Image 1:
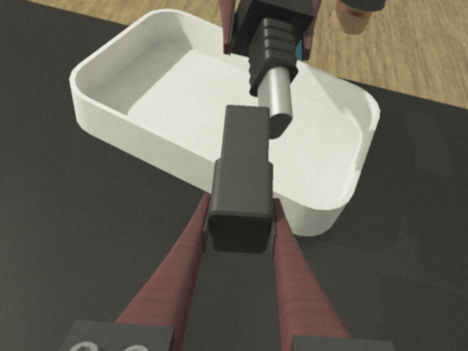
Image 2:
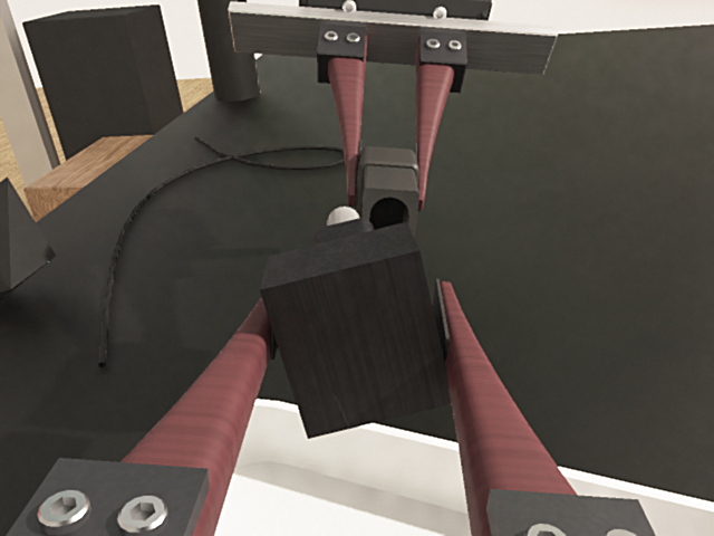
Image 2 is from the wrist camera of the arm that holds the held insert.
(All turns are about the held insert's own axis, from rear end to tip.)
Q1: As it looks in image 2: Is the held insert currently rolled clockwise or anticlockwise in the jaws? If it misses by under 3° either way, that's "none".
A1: Anticlockwise

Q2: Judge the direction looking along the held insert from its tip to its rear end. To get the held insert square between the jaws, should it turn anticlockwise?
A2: Yes

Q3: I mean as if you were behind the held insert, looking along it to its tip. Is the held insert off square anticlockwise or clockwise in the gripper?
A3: Anticlockwise

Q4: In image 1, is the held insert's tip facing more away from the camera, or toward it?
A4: Toward
